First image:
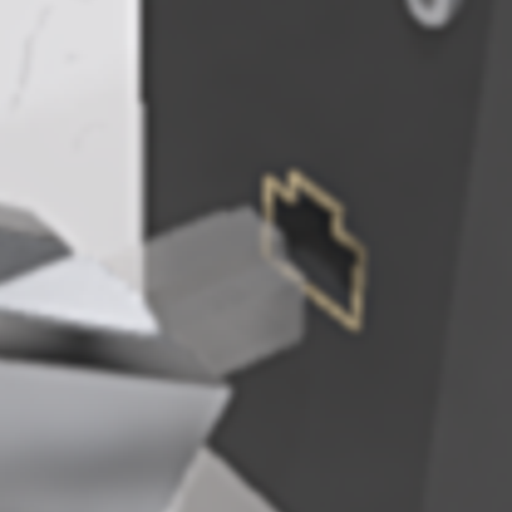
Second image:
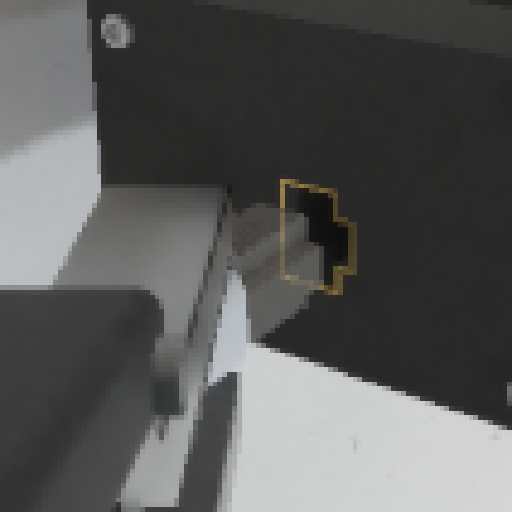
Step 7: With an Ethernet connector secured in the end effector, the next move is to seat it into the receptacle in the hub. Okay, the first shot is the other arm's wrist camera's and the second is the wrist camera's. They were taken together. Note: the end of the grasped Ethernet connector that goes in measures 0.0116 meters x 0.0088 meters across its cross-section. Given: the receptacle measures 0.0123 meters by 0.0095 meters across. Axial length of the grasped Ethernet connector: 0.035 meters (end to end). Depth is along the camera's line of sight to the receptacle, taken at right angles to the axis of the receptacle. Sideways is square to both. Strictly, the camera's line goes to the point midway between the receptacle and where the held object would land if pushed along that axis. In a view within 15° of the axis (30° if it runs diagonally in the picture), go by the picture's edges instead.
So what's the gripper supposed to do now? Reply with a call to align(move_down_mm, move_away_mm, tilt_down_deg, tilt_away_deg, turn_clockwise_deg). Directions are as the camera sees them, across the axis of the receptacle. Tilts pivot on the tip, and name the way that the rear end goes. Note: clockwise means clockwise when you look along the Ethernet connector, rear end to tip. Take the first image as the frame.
align(-0.1, -0.1, 0, 0, 0)
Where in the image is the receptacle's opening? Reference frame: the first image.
(311, 252)
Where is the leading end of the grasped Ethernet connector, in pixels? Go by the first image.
(264, 273)
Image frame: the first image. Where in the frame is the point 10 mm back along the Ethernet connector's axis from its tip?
(169, 313)
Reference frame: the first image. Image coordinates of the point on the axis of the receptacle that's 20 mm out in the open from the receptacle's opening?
(122, 334)
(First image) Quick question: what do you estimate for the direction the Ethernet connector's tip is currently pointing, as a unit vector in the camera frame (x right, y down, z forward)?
[0.82, -0.41, 0.41]
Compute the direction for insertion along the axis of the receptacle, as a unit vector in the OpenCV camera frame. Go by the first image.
[0.82, -0.41, 0.40]
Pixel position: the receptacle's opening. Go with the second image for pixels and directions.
(309, 236)
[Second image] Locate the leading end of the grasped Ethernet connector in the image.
(284, 252)
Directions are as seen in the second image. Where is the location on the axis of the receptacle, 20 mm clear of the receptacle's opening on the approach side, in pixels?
(204, 304)
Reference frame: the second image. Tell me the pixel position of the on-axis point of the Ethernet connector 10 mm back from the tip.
(232, 286)
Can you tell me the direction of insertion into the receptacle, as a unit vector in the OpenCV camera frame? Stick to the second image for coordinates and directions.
[0.53, -0.30, 0.79]
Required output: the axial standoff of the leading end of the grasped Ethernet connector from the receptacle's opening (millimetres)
5 mm
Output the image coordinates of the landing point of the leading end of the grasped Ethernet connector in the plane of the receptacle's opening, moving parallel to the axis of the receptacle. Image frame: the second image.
(309, 236)
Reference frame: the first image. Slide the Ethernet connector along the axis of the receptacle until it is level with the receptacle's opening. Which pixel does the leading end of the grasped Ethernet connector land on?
(311, 253)
